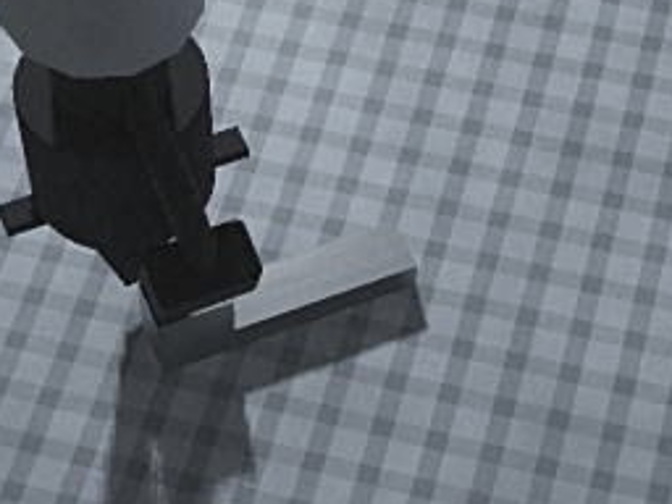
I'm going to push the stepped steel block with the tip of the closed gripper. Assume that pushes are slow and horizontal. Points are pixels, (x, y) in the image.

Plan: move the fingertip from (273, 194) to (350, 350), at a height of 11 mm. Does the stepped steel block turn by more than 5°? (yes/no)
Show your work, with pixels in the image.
In the image, it goes mostly down.
The center of mass is at (252, 298).
The push's line passes right of the center of mass.
Pushing down, right of the center of mass, turns it clockwise.
Answer: yes
